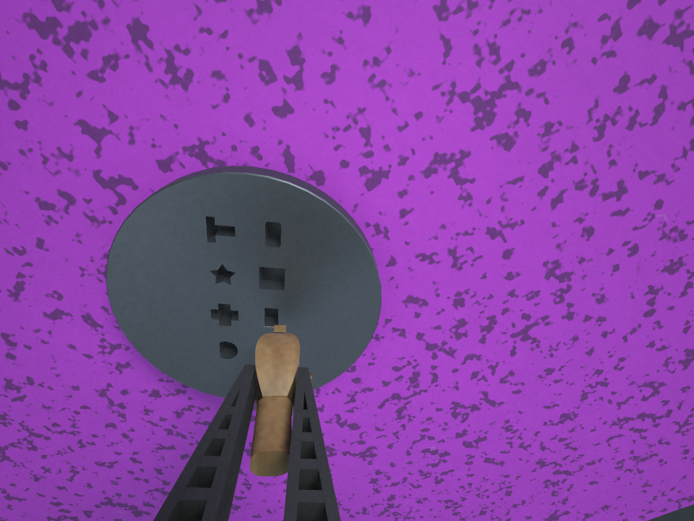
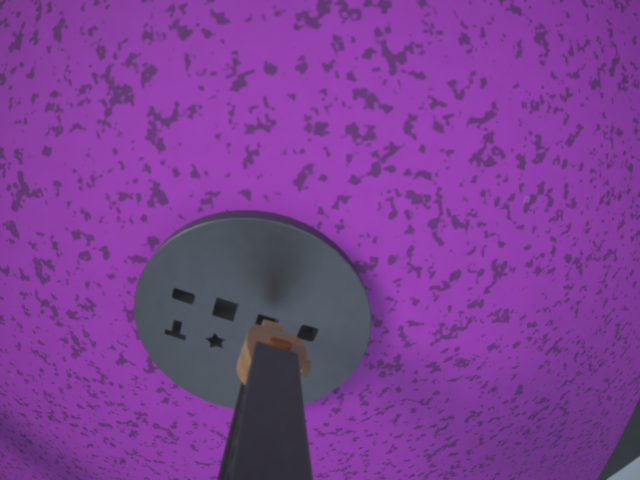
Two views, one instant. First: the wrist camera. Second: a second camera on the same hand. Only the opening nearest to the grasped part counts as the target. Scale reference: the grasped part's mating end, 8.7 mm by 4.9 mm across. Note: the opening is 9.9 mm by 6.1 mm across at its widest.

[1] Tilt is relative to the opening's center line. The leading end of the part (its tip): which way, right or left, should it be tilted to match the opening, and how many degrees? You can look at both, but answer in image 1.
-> Right, 4°
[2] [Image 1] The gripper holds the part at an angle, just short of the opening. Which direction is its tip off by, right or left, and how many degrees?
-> Left, 4 degrees
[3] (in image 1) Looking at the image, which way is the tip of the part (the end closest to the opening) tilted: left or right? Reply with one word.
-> left
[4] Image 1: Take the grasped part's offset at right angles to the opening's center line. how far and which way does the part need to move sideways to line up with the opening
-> 5 mm left
